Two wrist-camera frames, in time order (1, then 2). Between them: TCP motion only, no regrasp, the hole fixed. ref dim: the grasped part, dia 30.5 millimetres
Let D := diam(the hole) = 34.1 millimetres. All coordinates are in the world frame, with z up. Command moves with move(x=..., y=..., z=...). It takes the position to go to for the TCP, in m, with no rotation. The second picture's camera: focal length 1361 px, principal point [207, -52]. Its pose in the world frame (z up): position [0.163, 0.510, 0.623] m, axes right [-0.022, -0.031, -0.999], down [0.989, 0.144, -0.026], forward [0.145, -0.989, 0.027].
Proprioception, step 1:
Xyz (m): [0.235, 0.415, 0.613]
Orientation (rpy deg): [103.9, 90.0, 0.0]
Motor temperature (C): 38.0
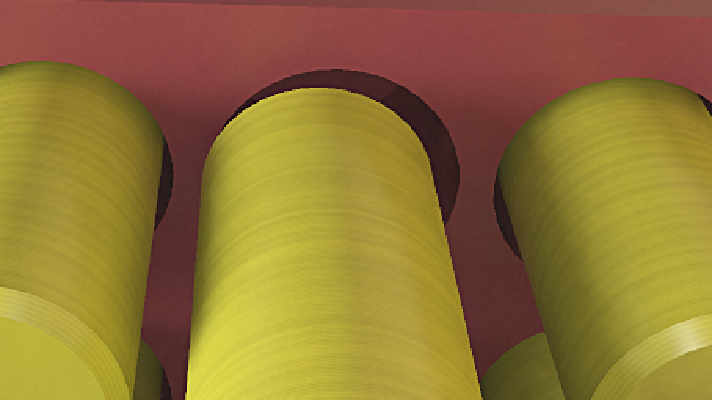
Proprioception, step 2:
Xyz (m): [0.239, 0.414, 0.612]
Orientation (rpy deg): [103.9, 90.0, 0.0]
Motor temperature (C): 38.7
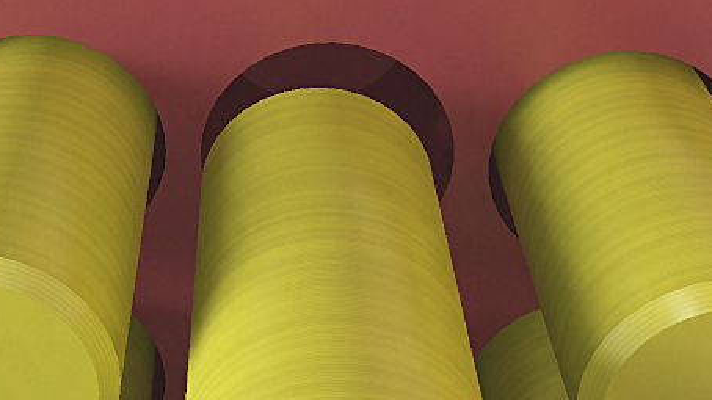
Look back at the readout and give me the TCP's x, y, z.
[0.239, 0.414, 0.612]
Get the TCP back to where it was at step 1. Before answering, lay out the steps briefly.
Now at [0.239, 0.414, 0.612]
Move by [-0.004, 0.001, 0.001]
x: 0.239 - 0.004 = 0.235
y: 0.414 + 0.001 = 0.415
z: 0.612 + 0.001 = 0.613
So: move(x=0.235, y=0.415, z=0.613)
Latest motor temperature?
38.7 C
